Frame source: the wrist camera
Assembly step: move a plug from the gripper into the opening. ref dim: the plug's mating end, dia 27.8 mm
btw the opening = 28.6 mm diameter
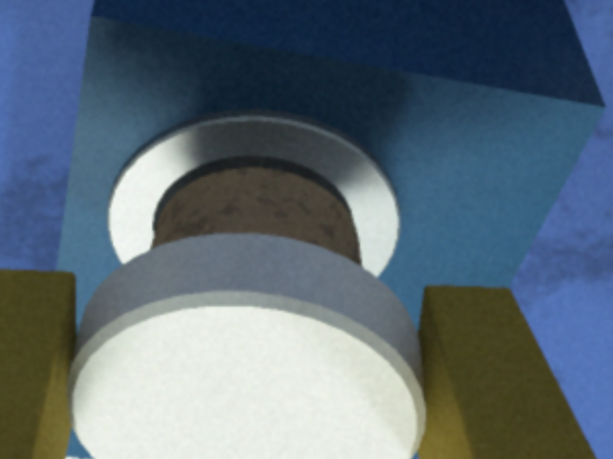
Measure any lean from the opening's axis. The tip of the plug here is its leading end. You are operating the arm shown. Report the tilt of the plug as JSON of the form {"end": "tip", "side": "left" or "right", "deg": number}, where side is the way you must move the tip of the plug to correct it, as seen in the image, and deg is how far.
{"end": "tip", "side": "left", "deg": 2}
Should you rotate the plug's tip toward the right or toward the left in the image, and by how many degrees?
Toward the left, 2°
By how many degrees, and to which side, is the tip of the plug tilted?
2° to the right
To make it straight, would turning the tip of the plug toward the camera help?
Yes
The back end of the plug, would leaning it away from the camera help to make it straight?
Yes
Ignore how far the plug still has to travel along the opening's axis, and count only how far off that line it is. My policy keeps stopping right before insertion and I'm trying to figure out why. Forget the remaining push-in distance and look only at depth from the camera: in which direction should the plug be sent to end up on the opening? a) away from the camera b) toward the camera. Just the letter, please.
a
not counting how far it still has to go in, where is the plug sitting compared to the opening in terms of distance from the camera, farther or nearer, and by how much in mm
nearer, 9.1 mm
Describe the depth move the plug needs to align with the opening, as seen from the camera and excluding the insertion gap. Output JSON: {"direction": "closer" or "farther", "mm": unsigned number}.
{"direction": "farther", "mm": 9.1}
